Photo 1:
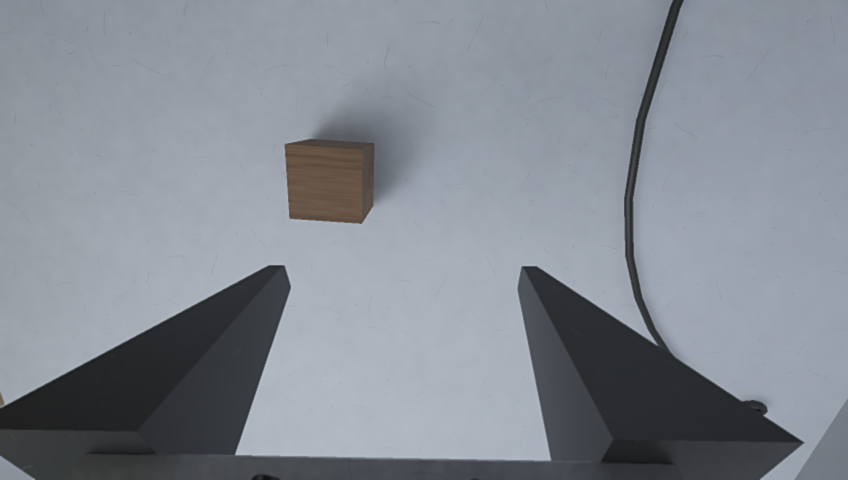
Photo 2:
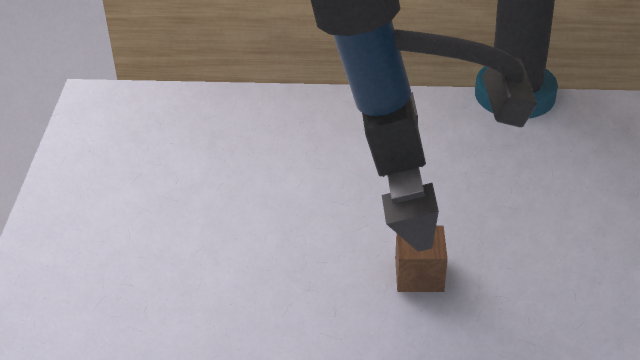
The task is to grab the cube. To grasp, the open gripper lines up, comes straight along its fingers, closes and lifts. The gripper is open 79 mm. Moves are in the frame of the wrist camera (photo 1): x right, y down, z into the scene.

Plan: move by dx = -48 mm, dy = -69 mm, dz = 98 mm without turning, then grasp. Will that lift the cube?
Yes.

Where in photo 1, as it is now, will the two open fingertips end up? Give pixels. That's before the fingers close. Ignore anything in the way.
(272, 148) and (399, 148)

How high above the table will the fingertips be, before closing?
14 mm

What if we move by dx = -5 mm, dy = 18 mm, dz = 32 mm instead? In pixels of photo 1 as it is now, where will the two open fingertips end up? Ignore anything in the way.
(305, 310) and (487, 312)

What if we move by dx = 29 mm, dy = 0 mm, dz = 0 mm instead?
(373, 275) and (605, 277)

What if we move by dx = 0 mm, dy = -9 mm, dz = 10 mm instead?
(298, 247) and (512, 248)

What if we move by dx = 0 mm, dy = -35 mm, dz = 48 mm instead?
(326, 192) and (492, 192)

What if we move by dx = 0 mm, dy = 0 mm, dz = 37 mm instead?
(319, 267) and (496, 268)

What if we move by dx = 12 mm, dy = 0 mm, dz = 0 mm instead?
(323, 275) and (554, 277)

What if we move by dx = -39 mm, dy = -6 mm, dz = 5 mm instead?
(183, 256) and (403, 257)

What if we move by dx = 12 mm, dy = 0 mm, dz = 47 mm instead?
(351, 265) and (517, 266)
